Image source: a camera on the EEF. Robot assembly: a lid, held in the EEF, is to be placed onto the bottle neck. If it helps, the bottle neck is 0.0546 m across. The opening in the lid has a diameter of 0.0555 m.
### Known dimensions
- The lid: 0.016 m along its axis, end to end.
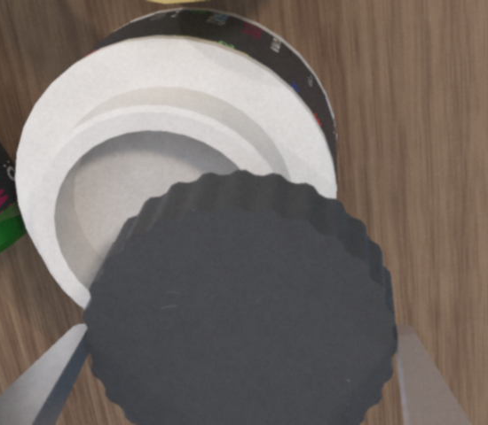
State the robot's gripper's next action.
Swing the lid's tail end 3 deg nearer to the camera, pivoting on its leading end. Move the lid 22 mm to the left and 7 mm nearer to the camera. Then push it straight on.
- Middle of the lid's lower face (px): [248, 301]
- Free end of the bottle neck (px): [161, 231]
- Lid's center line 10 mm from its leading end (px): [243, 329]
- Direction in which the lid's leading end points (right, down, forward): [0.01, -0.45, 0.89]
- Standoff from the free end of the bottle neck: 6 mm
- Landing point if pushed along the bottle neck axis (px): [251, 287]
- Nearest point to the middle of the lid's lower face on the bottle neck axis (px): [155, 244]
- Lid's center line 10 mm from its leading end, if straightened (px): [243, 326]
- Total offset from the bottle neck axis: 23 mm
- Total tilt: 3 deg
